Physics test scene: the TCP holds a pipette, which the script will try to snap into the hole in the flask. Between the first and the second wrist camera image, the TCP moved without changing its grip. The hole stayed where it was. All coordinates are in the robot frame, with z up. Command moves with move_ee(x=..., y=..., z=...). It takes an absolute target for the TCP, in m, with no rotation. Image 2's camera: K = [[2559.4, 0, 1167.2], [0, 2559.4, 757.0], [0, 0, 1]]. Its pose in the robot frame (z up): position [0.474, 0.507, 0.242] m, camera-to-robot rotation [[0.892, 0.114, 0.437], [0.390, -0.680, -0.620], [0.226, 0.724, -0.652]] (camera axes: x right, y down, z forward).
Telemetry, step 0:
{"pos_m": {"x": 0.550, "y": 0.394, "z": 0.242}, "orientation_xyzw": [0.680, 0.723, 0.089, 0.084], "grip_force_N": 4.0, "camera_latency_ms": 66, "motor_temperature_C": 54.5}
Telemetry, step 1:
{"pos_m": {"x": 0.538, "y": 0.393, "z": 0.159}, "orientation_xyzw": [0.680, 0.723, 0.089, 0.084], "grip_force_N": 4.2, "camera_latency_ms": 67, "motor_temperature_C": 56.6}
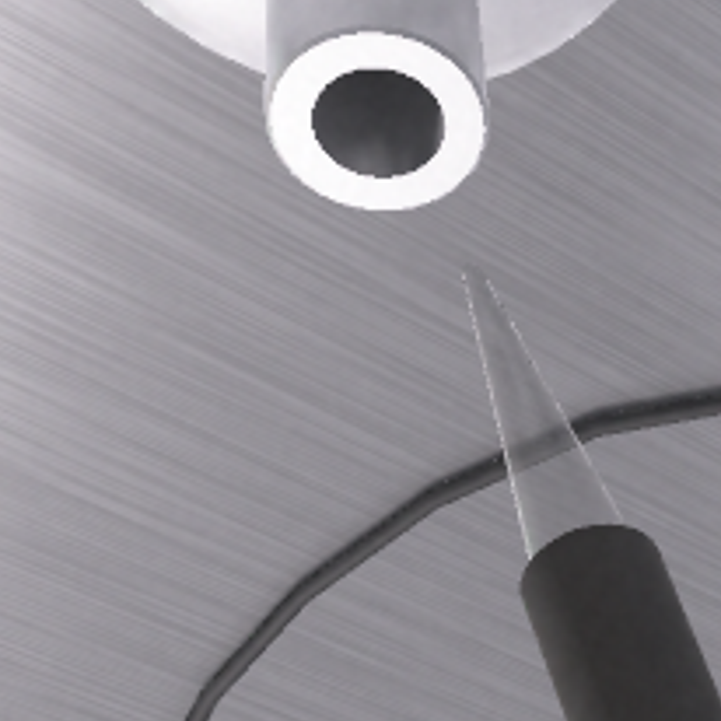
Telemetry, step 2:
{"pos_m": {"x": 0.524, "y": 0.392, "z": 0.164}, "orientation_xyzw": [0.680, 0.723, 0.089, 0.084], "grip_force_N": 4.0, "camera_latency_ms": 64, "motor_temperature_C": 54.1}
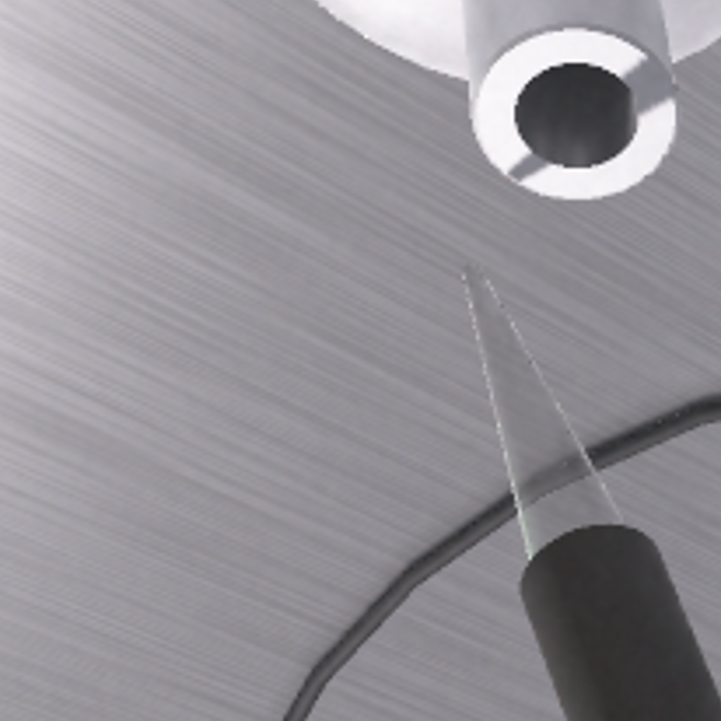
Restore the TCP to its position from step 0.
move_ee(x=0.550, y=0.394, z=0.242)
